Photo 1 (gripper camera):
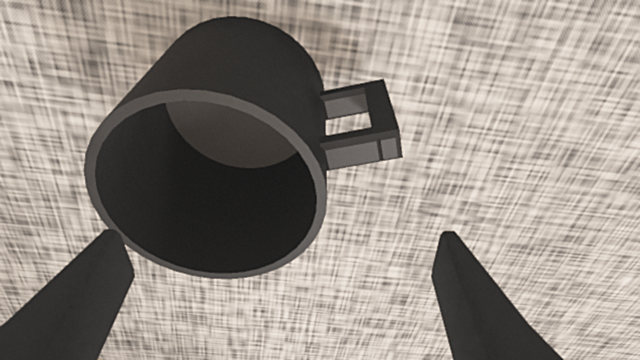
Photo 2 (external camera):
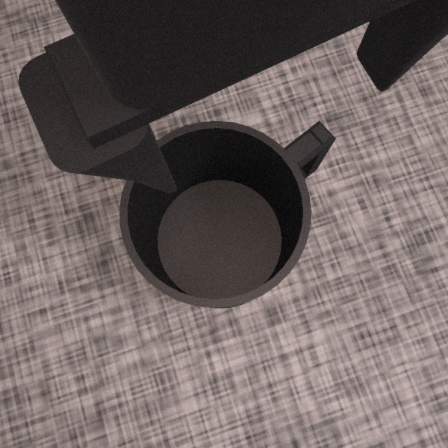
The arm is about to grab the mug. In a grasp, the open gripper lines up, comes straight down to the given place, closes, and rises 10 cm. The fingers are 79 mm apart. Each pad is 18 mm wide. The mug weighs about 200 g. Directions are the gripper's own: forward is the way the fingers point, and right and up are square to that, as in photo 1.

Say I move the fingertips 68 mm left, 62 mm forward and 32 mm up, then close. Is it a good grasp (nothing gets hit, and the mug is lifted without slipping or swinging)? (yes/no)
no

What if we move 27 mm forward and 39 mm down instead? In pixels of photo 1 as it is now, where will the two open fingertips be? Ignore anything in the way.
(185, 273) and (400, 273)

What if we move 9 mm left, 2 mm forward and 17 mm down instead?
(115, 289) and (394, 290)
